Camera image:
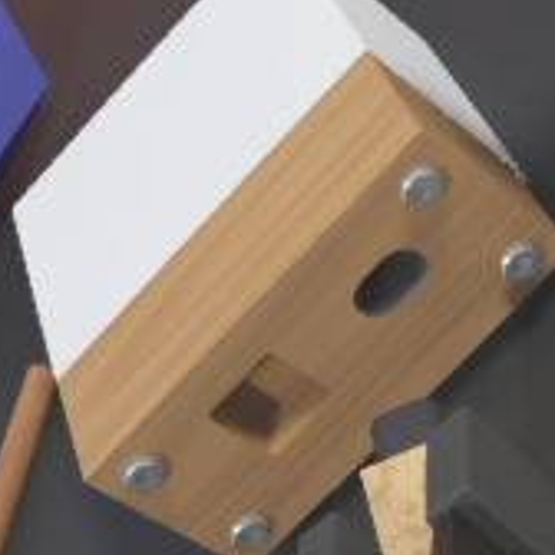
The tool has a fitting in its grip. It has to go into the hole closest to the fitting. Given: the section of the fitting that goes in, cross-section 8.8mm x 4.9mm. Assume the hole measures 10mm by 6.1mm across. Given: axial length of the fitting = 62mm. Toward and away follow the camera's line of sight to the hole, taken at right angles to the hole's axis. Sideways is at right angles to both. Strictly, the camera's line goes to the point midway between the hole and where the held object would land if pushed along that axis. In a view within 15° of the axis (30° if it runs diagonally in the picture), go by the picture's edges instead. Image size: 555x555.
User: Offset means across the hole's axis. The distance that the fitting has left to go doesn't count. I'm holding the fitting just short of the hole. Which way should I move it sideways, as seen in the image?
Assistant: Right.

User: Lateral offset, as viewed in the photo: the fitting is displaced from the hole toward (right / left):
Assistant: Left

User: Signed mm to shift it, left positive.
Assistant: -6.3 mm

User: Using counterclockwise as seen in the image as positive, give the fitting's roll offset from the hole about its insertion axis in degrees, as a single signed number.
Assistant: -22.1

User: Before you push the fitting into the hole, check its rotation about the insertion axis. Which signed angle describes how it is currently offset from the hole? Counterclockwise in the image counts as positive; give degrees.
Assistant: -22.1°

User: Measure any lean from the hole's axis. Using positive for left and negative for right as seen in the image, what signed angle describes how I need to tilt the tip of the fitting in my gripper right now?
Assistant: 7.6°
